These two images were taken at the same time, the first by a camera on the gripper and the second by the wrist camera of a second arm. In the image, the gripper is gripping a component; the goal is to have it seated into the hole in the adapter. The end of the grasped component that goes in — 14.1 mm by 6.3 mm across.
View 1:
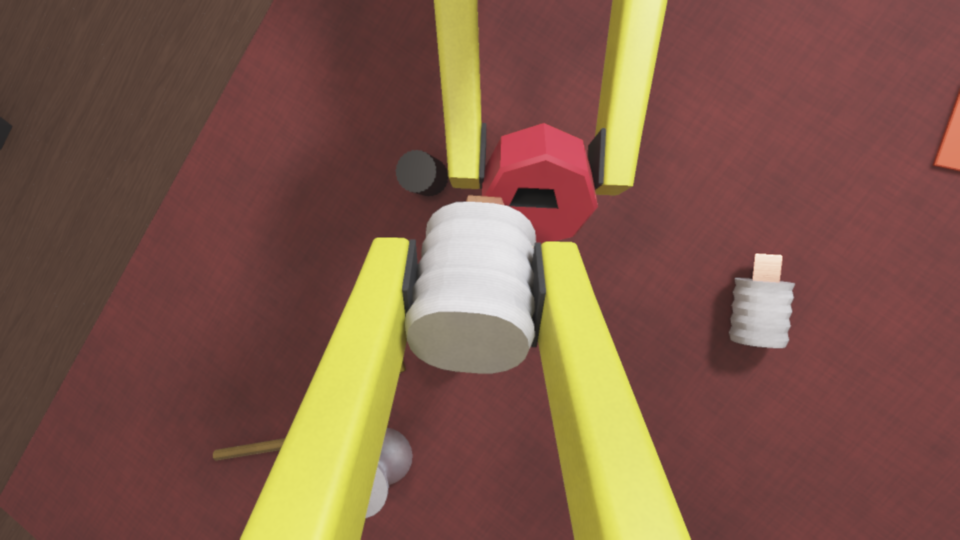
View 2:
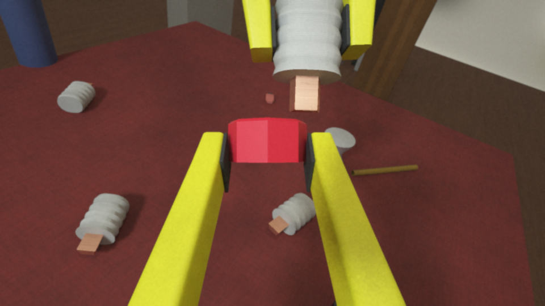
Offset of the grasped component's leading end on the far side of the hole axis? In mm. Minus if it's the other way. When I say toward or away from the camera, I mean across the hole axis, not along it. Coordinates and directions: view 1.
-1
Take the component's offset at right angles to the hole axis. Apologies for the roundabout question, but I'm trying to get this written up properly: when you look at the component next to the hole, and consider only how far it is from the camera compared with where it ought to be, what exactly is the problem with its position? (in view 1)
It's too close to the camera
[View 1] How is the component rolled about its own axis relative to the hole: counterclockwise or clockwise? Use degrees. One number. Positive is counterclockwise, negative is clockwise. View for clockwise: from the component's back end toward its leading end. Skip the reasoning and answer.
0
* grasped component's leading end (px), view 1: (484, 204)
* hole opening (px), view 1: (534, 198)
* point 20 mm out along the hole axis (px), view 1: (536, 241)
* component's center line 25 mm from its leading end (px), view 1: (477, 263)
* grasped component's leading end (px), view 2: (305, 111)
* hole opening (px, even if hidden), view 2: (271, 121)
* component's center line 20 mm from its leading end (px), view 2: (306, 67)
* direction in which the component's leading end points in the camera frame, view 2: [-0.04, 1.00, -0.02]
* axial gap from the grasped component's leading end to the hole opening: 5 mm
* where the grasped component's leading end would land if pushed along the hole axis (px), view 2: (305, 121)
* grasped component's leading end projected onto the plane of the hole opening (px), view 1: (485, 195)
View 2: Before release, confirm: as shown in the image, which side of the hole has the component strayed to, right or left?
Right
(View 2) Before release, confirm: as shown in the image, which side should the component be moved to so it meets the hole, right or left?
Left
